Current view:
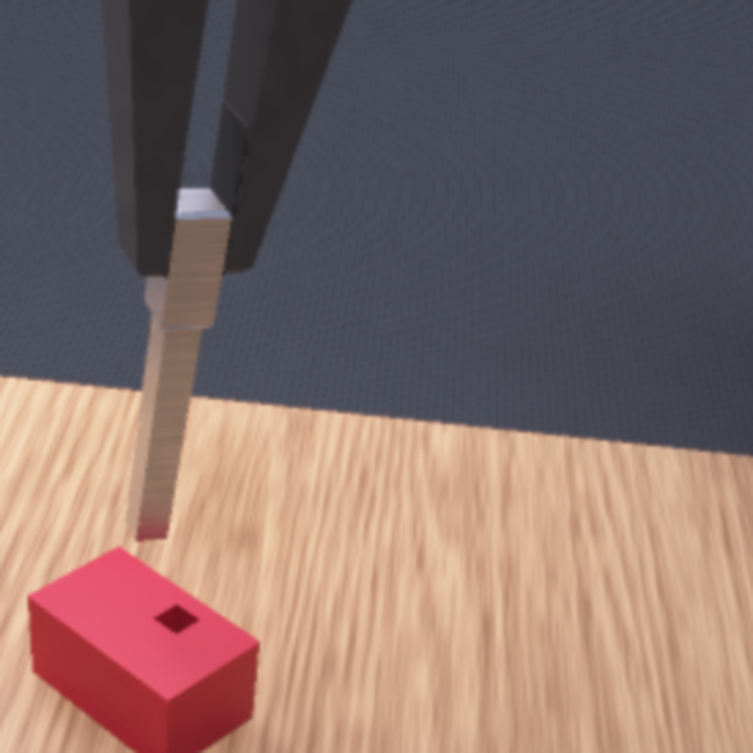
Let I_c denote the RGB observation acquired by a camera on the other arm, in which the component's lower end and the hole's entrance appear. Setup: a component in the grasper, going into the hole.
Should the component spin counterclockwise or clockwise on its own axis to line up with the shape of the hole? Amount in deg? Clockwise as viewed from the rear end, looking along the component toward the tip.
Can't tell exactly from this view: probably between 17.0 degrees counterclockwise and 47.0 degrees counterclockwise. A closer look or another angle would help.

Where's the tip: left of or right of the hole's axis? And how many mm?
8.3 mm left

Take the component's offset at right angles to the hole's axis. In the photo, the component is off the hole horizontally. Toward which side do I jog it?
The right side

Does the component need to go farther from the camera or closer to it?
Closer to the camera, by 10.1 mm.

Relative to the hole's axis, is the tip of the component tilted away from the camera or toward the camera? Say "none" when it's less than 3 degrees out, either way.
none

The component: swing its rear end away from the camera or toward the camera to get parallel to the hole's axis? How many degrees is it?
0.8 degrees away

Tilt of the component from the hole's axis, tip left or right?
Left

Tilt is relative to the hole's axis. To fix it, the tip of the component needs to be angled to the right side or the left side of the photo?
It needs to be angled to the right side.

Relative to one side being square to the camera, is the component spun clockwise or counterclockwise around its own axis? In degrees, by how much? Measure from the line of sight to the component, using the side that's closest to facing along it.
Unclear from this view: somewhere between 19.0 degrees counterclockwise and 49.0 degrees counterclockwise. I'd look again from closer, or from another side.
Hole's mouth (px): x=176, y=619
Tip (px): x=146, y=531
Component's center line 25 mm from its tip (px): x=158, y=448
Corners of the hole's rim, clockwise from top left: x=152, y=618, x=177, y=603, x=201, y=619, x=176, y=635
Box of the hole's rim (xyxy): [152, 603, 201, 635]
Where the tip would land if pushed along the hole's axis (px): x=145, y=593
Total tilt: 6.2 degrees
